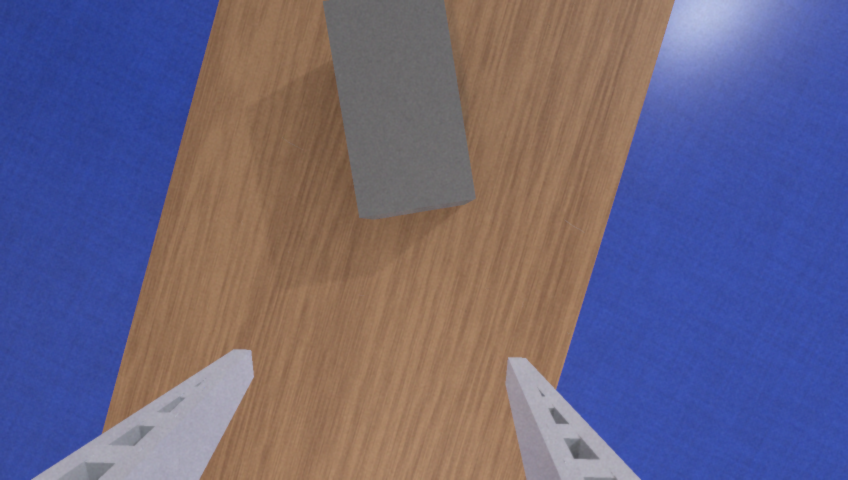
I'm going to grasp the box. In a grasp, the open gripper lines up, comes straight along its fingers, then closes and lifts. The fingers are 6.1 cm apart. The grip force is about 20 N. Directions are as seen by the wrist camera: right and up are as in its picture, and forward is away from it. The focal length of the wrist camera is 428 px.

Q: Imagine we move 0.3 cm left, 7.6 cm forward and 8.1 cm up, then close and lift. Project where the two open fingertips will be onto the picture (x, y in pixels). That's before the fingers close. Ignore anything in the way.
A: (317, 115) and (463, 119)

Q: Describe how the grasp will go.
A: The fingers miss it, and close on air.
